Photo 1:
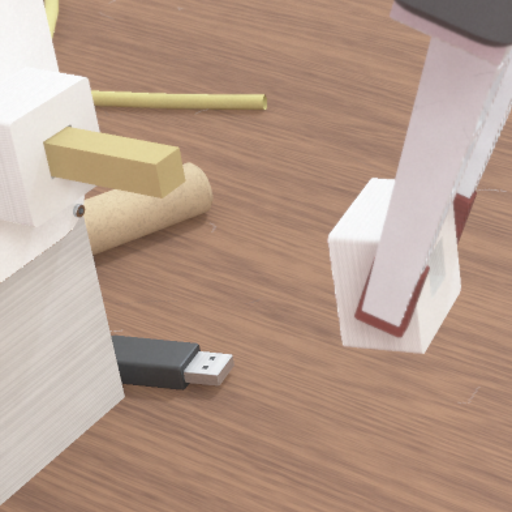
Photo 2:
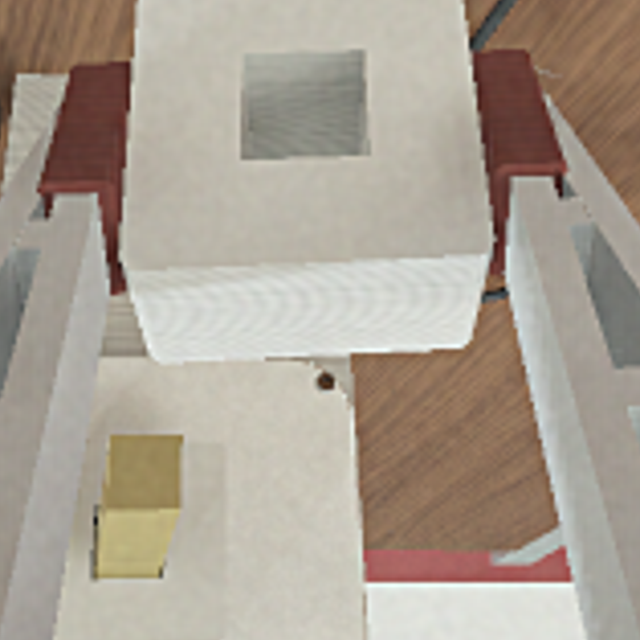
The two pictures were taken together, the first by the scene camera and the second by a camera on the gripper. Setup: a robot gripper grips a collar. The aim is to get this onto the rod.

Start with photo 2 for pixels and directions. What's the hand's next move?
Swing the collar's back end 10° to the right and 3° further from the camera, pivoting on its leading end. Move the collar 10 mm to the left and 10 mm nearer to the camera. Then guide it straight on.
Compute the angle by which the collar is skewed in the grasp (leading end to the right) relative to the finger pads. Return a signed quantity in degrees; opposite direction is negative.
0
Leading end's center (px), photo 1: (357, 261)
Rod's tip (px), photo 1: (170, 172)
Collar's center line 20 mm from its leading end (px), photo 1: (434, 267)
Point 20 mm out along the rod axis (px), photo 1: (234, 185)
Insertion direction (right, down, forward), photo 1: [-0.92, -0.17, 0.34]
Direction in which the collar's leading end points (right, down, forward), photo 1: [-0.98, -0.08, 0.18]
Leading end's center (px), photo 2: (307, 210)
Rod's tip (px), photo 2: (145, 471)
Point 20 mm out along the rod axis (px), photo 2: (156, 423)
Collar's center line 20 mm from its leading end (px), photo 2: (304, 107)
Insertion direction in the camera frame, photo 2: [-0.23, 0.60, 0.77]
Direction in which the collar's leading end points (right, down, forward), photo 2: [-0.04, 0.60, 0.80]
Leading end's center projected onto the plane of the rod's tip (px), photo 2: (230, 419)
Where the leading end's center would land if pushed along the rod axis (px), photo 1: (147, 218)
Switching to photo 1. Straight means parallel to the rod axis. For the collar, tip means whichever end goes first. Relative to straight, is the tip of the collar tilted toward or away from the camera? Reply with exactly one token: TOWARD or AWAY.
TOWARD
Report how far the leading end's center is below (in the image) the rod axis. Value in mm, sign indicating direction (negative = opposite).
13
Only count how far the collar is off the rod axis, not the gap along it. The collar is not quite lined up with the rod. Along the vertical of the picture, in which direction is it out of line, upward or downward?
Downward
